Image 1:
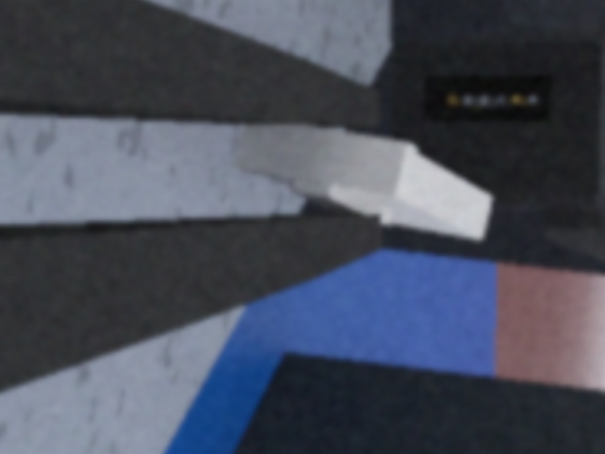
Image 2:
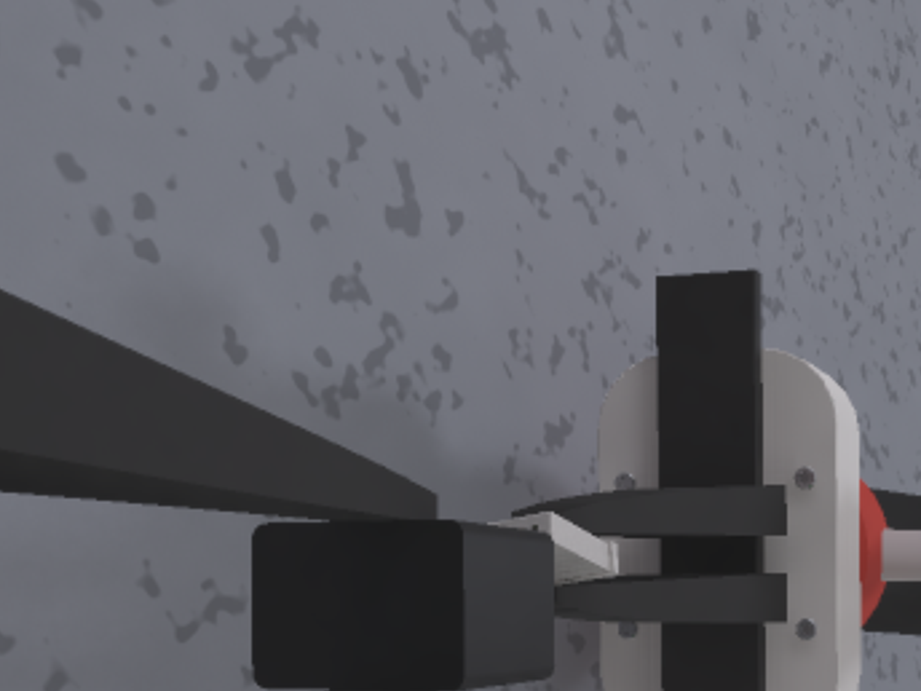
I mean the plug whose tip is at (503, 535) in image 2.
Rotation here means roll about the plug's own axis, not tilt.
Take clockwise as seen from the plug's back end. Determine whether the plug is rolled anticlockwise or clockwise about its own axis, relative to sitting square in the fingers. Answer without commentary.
Clockwise

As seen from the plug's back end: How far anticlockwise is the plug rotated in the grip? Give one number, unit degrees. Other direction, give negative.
-9.3

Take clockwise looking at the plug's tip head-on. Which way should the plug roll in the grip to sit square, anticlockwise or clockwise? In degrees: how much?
9.3° clockwise

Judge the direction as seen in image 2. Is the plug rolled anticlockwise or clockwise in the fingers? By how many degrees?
9.3° anticlockwise
